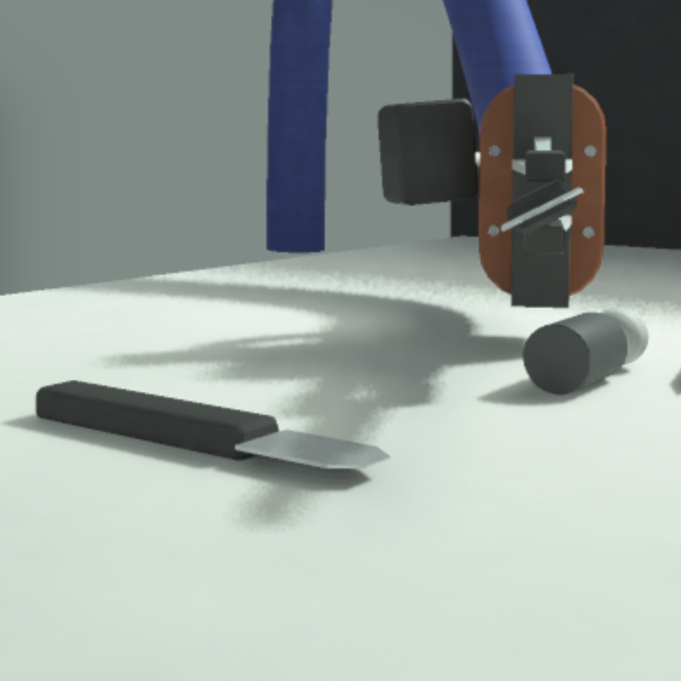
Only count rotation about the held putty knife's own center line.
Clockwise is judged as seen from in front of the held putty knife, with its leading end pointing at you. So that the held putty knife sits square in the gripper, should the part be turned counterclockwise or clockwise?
clockwise
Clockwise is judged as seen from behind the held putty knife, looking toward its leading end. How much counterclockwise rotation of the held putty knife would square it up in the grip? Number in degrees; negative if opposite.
28
